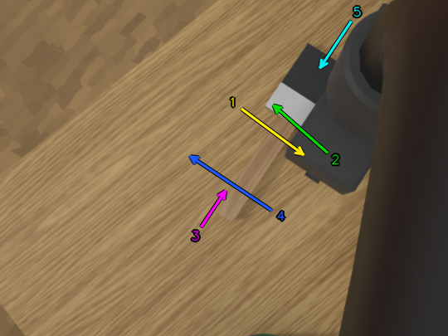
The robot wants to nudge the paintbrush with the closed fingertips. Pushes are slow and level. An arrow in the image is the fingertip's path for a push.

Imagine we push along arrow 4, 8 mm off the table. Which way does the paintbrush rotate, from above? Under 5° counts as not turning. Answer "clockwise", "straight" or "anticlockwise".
clockwise
